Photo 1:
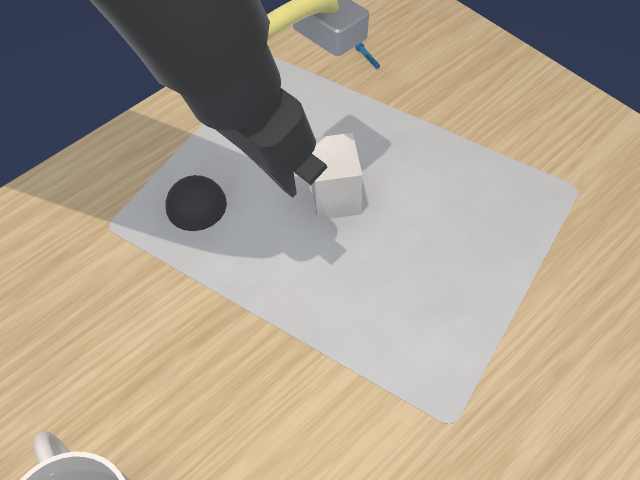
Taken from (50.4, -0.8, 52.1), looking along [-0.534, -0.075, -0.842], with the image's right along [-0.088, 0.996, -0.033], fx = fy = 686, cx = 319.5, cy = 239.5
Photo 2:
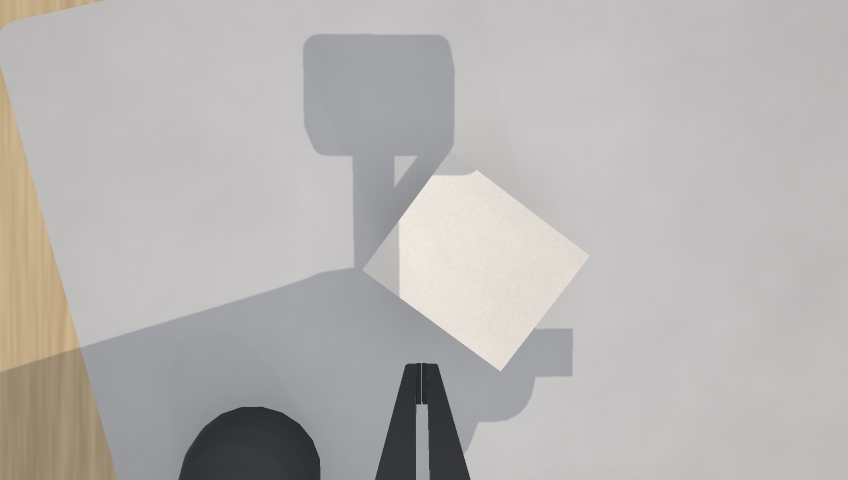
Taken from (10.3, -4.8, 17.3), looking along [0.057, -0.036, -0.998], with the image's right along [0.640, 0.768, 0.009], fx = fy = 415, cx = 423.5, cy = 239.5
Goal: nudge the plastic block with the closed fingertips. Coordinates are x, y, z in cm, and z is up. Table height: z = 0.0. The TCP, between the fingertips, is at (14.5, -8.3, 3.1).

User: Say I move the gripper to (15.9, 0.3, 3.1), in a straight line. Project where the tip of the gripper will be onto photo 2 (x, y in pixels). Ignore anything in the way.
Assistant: (638, 240)

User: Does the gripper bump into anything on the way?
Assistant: Yes

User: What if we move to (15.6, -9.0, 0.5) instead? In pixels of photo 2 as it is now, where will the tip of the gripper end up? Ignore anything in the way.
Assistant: (423, 374)

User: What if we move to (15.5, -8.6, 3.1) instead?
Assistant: (431, 395)

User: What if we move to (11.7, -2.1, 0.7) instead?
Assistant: (496, 195)
